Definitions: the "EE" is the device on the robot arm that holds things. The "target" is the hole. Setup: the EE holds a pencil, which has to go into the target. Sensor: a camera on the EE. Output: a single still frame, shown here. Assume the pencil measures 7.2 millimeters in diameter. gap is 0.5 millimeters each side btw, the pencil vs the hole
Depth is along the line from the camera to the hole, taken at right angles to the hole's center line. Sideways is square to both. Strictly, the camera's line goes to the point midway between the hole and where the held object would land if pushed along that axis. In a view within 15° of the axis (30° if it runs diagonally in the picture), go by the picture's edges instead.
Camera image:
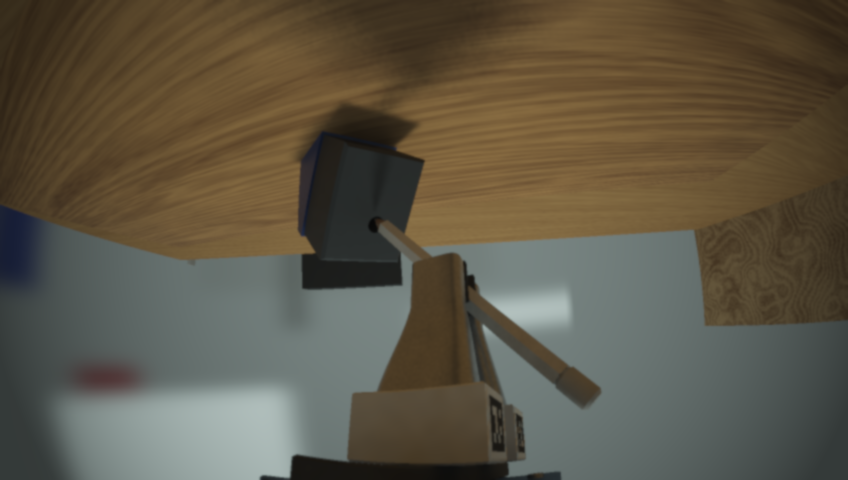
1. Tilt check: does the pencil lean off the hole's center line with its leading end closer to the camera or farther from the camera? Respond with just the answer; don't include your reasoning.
Closer
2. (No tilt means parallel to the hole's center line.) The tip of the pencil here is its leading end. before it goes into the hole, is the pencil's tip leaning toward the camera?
yes
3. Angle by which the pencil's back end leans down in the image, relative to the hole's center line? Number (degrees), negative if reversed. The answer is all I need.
1
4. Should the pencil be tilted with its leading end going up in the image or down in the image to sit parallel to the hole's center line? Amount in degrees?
Down, 1°
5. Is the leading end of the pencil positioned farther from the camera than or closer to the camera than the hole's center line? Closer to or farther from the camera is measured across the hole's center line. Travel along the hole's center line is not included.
Closer
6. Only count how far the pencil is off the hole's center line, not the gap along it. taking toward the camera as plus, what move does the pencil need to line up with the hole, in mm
-3 mm
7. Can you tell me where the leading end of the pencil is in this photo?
(375, 219)
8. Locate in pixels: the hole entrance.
(376, 224)
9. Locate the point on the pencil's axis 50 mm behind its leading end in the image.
(440, 274)
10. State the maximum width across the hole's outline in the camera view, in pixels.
17 px
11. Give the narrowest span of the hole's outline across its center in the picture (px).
15 px
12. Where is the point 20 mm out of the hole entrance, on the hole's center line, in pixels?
(395, 240)
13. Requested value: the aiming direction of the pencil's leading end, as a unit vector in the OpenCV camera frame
[-0.58, -0.43, 0.69]
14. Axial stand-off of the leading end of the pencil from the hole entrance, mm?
2 mm
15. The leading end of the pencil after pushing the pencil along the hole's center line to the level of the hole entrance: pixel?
(373, 217)
